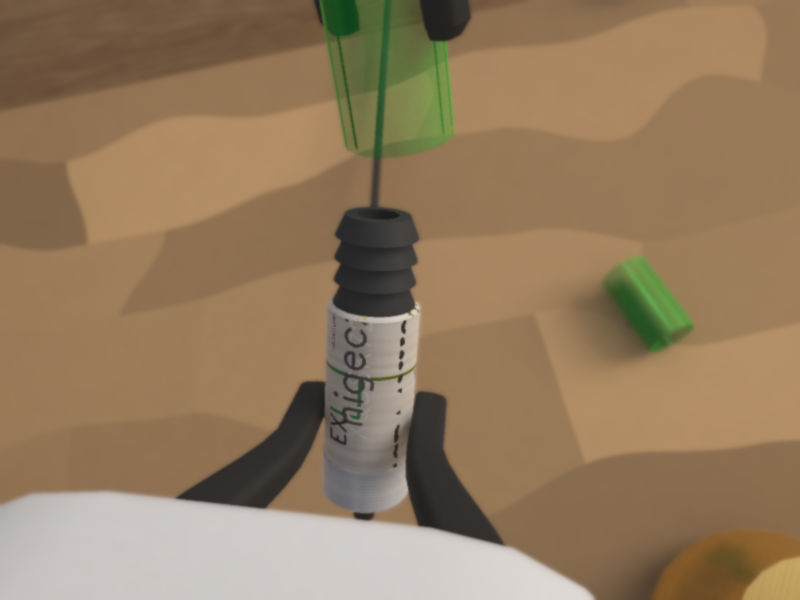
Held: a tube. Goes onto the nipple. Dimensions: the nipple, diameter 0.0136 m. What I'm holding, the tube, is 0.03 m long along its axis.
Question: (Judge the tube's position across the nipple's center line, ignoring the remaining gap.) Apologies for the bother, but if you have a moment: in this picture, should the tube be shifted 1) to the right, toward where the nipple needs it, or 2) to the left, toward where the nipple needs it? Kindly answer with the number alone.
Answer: 2

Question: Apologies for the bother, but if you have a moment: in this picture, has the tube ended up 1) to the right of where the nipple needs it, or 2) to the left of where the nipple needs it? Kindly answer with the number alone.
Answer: 1

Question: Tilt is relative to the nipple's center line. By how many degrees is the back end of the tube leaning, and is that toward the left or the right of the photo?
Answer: 11°, toward the left.

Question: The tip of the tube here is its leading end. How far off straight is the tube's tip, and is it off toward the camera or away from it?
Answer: 12°, away from the camera

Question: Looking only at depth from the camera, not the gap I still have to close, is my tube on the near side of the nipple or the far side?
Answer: It's on the far side.

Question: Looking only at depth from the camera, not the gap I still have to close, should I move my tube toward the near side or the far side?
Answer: Toward the near side.

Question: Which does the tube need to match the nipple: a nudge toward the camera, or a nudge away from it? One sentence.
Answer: It needs a nudge toward the camera.
